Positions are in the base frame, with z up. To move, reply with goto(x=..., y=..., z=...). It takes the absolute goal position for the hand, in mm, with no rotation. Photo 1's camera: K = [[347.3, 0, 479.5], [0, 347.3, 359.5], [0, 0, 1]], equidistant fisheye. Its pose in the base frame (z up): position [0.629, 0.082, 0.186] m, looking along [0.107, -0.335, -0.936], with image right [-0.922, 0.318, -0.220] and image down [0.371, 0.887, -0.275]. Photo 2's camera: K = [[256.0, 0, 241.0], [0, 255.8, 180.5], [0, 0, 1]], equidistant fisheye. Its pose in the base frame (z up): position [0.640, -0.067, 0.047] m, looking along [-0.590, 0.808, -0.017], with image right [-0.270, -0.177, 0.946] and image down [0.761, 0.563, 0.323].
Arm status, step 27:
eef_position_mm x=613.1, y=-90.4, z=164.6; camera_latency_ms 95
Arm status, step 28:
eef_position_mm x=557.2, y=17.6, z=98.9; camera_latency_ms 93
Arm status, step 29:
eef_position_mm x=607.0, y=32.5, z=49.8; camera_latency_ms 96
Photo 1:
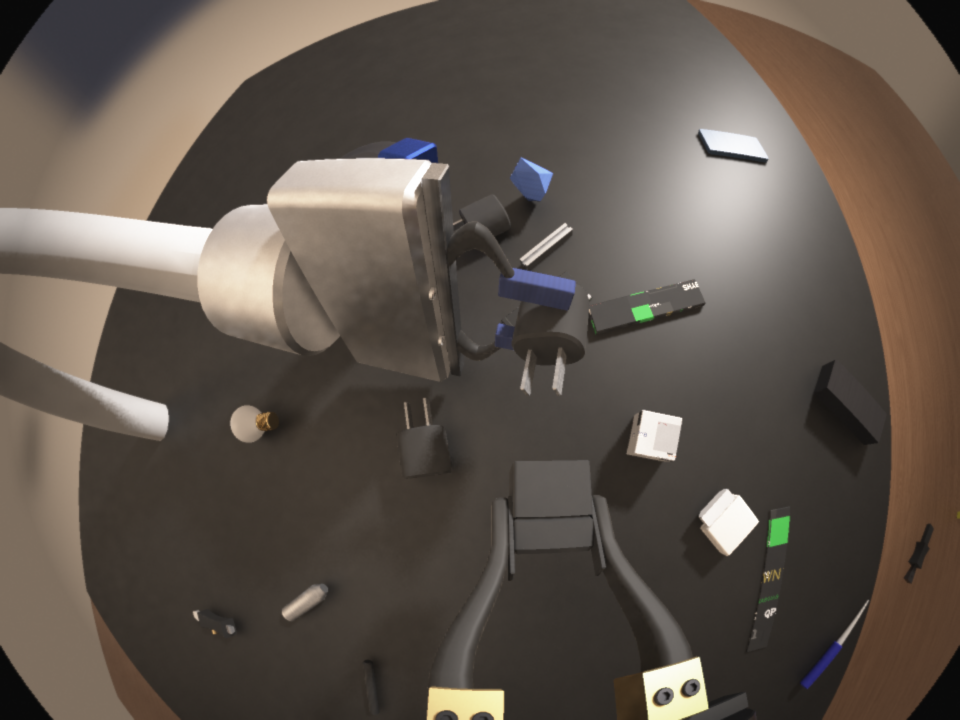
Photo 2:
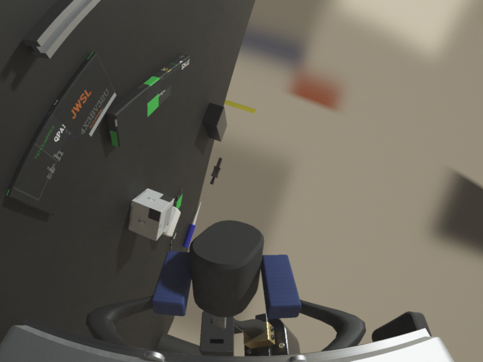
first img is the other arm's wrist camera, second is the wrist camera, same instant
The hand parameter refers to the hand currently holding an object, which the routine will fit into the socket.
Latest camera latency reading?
96 ms
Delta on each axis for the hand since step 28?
x=49.8, y=14.9, z=-49.1
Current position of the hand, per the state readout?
x=607.0, y=32.5, z=49.8
